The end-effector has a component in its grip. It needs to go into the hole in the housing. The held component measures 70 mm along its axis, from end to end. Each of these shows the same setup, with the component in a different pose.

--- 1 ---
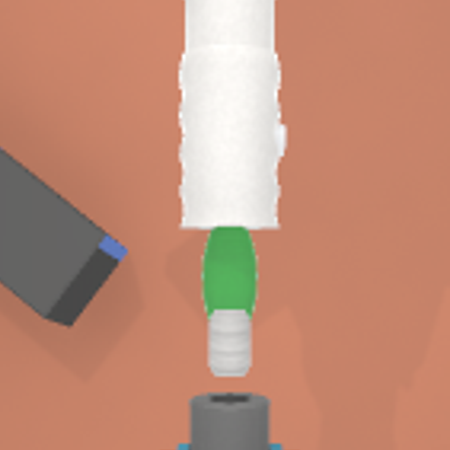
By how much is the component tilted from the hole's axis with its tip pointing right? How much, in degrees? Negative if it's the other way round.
0
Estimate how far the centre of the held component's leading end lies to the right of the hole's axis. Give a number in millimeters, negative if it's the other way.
0.0
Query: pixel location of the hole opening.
(229, 398)

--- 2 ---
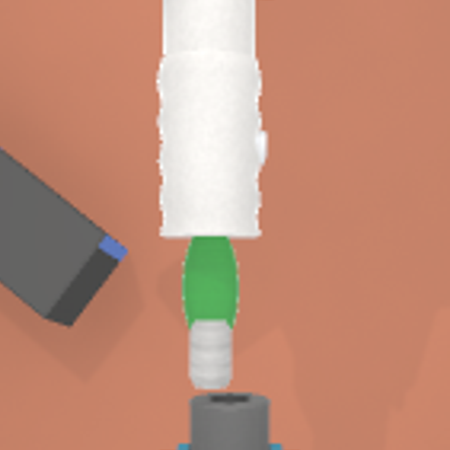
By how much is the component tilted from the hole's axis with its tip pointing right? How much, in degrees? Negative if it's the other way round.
0
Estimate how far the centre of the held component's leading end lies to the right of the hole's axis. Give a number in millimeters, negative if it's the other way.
-2.9
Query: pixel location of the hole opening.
(229, 398)

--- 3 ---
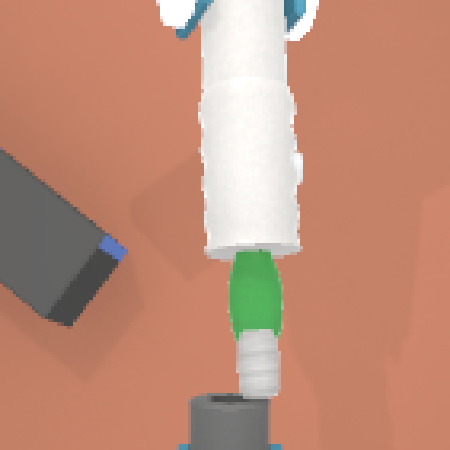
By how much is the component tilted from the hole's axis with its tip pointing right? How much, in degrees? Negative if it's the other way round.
+3
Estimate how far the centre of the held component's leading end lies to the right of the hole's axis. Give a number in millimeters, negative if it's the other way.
+4.7
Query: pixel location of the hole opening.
(229, 398)

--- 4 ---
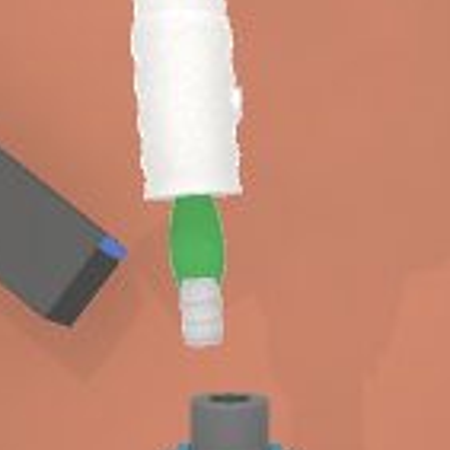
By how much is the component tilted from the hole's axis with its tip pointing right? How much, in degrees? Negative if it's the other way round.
+4
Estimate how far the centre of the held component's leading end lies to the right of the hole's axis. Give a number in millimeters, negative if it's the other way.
-4.0
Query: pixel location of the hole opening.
(229, 398)

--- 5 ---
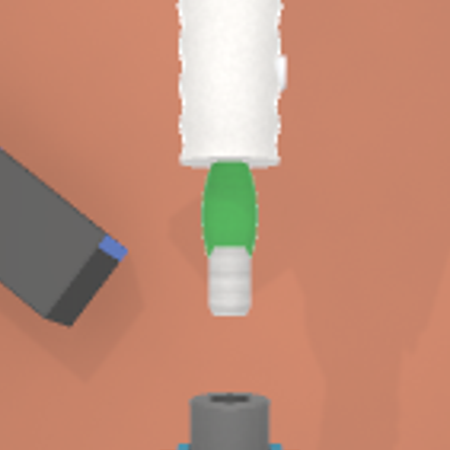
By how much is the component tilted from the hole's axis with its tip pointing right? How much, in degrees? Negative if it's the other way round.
0
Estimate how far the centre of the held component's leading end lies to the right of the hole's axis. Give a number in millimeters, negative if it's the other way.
0.0
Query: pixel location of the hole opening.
(229, 398)
